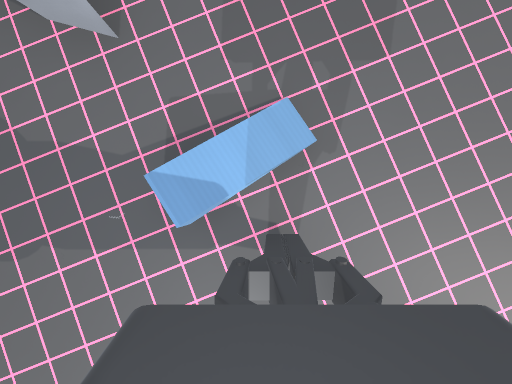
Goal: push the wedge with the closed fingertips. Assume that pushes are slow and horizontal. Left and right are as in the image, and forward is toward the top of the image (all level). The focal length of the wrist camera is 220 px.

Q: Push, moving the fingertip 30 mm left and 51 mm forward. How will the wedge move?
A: It slides, and turns counterclockwise by about 30° (seen from above).

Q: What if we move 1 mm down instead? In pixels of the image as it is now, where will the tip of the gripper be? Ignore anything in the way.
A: (282, 244)

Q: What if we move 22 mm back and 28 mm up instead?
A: (290, 307)
